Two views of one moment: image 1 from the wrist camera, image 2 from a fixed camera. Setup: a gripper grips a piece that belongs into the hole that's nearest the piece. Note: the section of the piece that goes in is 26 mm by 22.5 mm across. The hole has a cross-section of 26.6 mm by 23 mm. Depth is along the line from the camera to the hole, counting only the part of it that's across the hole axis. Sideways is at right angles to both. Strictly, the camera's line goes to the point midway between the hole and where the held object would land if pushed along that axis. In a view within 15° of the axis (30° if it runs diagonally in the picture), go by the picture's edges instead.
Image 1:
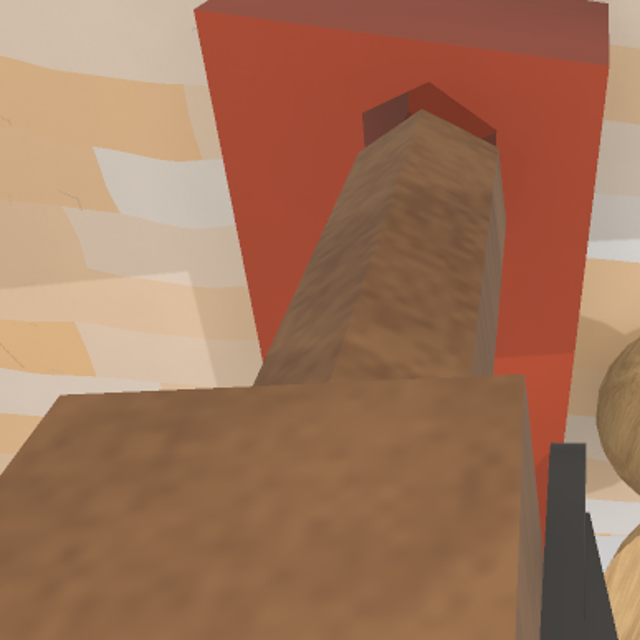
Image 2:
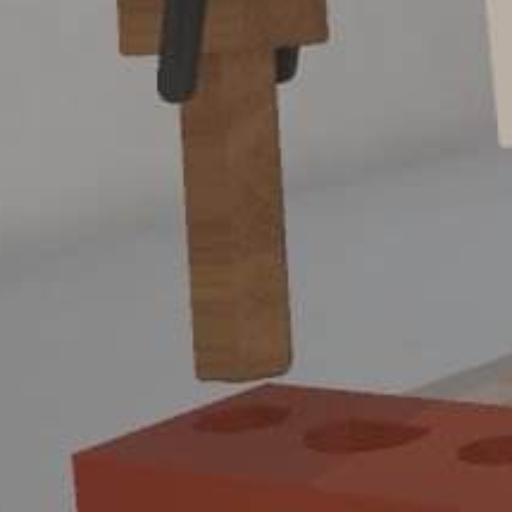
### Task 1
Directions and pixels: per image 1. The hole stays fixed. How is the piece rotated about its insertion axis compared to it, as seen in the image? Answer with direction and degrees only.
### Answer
counterclockwise 8 degrees
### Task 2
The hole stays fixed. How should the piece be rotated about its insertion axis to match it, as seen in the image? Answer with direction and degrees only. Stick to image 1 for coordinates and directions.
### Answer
clockwise 8 degrees
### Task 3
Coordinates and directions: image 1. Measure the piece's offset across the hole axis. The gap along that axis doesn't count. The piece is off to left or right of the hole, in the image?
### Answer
Right
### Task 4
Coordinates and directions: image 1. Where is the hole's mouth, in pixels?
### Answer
(430, 159)
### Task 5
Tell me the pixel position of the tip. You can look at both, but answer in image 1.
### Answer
(435, 185)
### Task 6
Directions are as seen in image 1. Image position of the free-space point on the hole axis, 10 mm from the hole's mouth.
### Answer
(420, 182)
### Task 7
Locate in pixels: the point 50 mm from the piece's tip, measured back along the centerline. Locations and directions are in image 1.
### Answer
(392, 357)
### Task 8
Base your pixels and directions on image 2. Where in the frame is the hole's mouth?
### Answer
(241, 419)
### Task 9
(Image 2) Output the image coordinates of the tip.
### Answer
(245, 373)
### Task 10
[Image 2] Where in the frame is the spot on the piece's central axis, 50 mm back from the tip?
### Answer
(232, 166)
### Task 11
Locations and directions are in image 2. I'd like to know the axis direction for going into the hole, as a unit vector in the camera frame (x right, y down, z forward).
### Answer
[0.10, 1.00, 0.01]
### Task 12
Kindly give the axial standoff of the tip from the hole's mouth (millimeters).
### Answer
10.4 mm
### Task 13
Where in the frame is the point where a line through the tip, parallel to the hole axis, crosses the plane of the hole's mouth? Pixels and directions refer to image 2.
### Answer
(249, 416)
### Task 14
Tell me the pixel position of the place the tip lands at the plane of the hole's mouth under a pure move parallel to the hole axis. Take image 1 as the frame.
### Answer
(445, 161)
